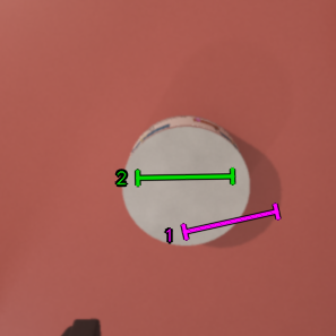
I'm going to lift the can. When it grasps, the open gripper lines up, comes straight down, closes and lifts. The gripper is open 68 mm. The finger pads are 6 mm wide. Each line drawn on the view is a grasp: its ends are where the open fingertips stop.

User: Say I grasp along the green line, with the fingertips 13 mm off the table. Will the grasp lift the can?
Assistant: No
